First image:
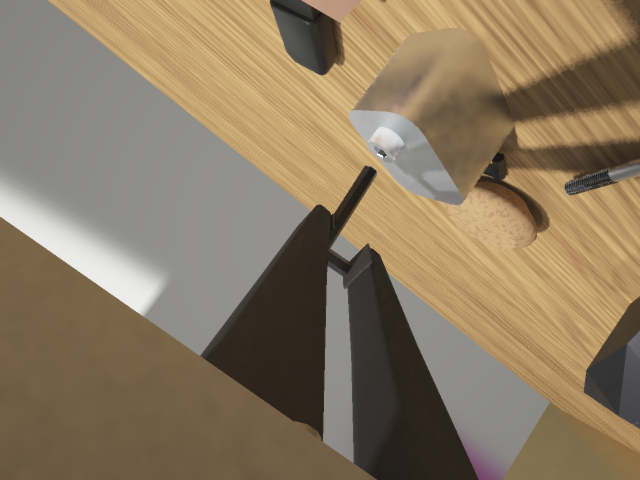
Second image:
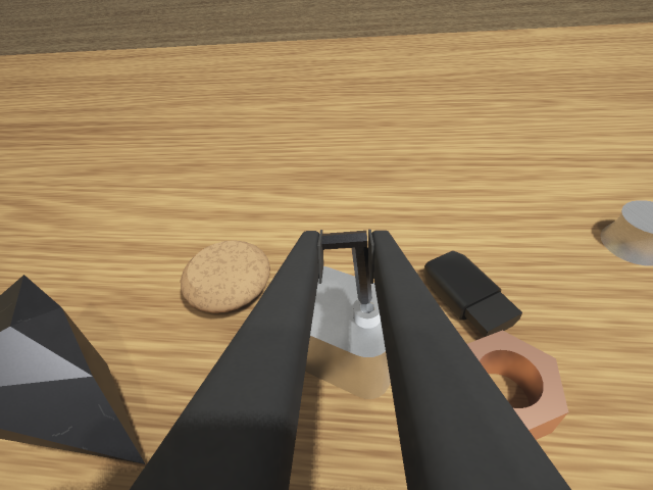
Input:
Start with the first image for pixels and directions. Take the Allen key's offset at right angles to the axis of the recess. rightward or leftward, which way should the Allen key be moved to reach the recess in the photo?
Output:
leftward
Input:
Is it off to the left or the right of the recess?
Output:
right
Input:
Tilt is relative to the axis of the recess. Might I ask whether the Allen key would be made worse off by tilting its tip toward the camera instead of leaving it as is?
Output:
No
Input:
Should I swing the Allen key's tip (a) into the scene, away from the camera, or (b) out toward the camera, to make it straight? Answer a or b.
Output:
b
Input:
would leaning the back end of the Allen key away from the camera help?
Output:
yes
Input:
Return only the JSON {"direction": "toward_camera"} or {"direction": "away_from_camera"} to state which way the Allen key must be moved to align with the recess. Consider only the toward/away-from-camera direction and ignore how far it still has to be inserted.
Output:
{"direction": "away_from_camera"}
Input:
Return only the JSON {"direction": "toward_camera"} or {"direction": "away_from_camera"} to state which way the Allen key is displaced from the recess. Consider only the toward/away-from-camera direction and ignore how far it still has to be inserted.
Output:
{"direction": "toward_camera"}
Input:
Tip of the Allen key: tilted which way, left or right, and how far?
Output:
3° to the left
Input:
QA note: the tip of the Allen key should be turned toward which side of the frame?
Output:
Right
